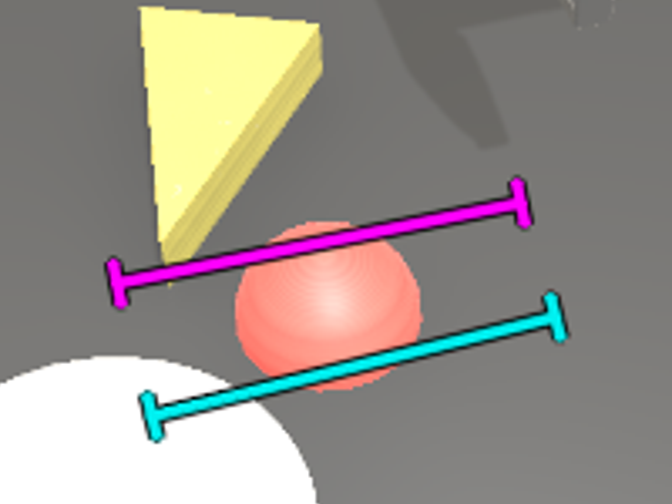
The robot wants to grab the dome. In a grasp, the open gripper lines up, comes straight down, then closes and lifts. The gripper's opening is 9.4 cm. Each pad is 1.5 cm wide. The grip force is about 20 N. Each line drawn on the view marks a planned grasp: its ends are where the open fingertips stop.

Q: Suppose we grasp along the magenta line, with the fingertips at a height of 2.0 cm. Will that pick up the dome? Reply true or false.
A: false
